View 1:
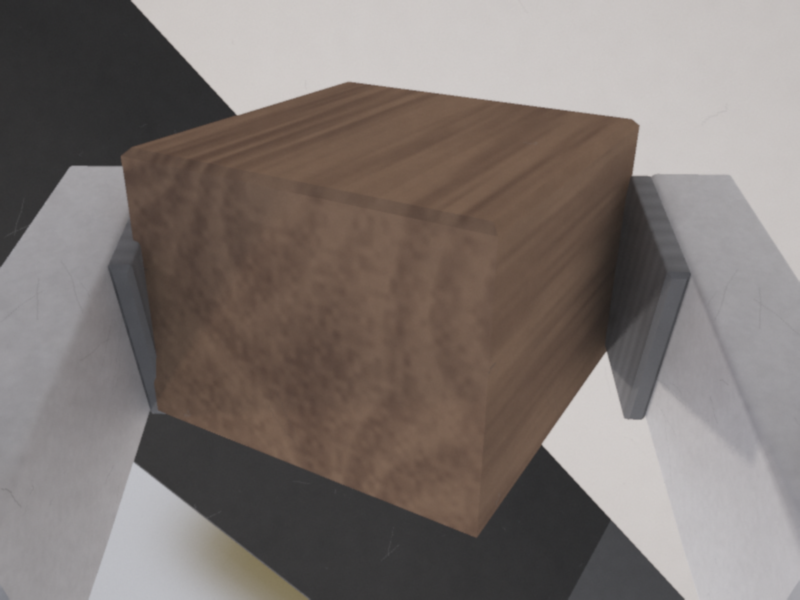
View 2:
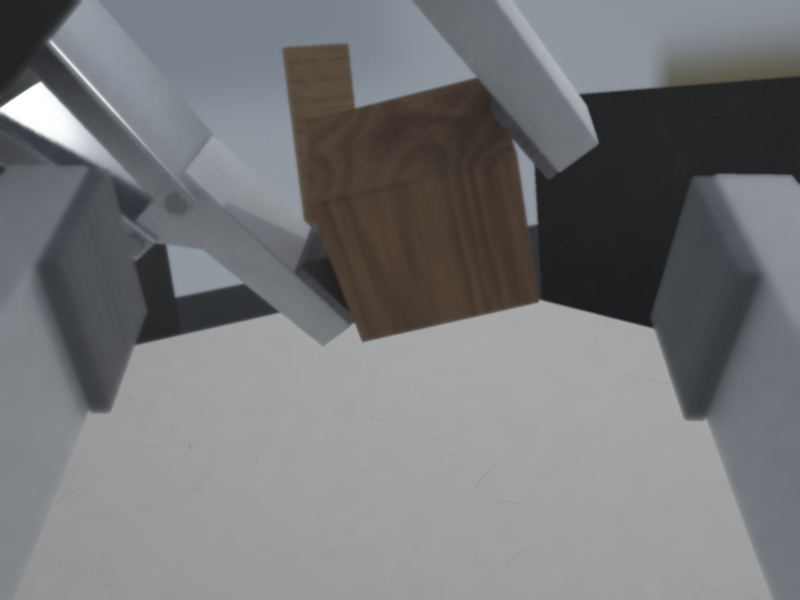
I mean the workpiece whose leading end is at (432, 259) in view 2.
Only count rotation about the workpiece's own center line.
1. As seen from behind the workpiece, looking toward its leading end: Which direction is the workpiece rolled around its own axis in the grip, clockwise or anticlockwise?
Anticlockwise

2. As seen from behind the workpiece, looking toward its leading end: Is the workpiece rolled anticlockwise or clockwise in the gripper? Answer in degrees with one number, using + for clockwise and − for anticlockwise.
-29.7
